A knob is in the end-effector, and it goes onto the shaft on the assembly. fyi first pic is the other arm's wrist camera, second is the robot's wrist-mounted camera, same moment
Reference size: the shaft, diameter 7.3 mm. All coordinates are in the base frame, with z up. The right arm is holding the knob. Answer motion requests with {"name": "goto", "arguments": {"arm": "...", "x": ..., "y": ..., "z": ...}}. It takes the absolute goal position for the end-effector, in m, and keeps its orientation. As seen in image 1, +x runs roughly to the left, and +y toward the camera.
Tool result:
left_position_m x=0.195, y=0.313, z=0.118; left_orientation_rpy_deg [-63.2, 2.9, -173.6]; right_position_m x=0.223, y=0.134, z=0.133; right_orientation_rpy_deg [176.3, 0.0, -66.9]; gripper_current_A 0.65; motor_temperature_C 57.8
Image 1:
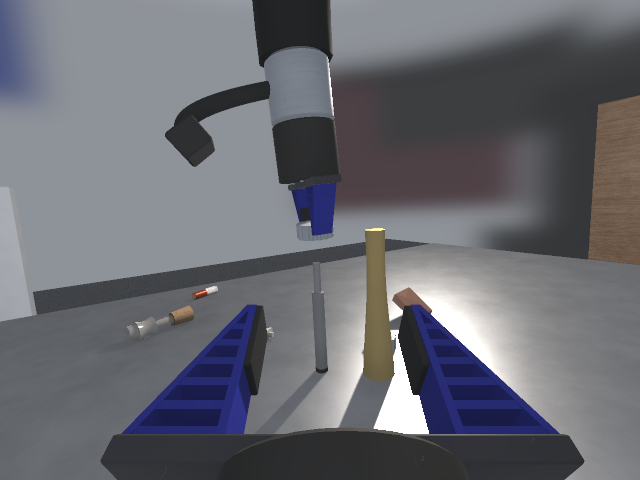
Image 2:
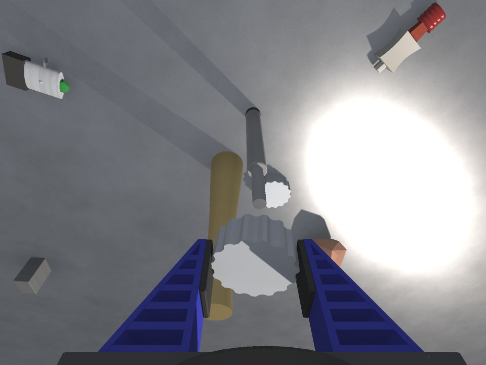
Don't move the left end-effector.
{"name": "goto", "arguments": {"arm": "left", "x": 0.195, "y": 0.313, "z": 0.118}}
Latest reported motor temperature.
57.8 C
